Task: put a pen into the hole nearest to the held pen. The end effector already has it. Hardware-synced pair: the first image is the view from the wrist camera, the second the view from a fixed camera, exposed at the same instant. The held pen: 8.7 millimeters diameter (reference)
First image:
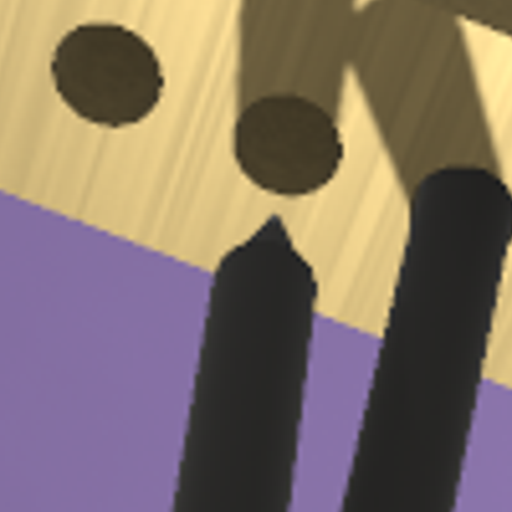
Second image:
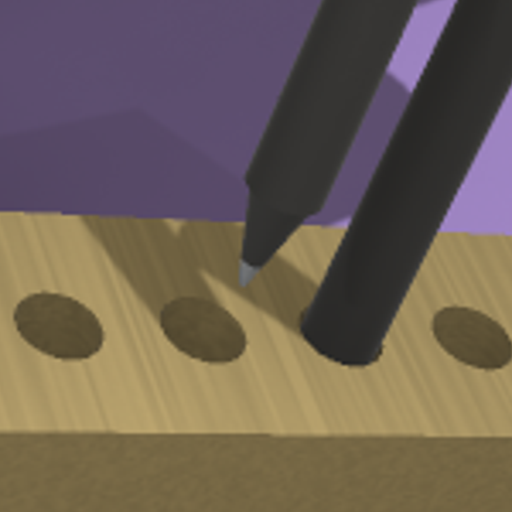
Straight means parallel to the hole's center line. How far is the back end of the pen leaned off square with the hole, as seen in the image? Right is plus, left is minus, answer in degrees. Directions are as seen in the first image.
4°
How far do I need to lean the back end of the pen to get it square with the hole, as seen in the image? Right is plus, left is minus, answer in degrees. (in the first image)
-4°
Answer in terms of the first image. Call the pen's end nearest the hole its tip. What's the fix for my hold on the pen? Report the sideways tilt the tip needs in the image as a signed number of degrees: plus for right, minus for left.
4°
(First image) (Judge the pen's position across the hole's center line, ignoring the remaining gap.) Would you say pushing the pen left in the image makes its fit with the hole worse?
No
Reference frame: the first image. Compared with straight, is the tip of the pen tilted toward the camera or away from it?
The tip is tilted 6° away from the camera.
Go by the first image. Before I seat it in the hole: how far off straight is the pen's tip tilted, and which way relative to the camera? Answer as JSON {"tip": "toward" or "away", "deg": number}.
{"tip": "away", "deg": 6}
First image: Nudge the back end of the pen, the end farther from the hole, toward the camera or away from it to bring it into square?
Away from it
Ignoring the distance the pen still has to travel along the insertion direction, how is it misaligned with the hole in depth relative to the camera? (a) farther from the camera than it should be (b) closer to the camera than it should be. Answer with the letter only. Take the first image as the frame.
a
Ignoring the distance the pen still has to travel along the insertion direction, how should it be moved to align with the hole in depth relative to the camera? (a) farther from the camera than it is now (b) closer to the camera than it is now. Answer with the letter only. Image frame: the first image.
b
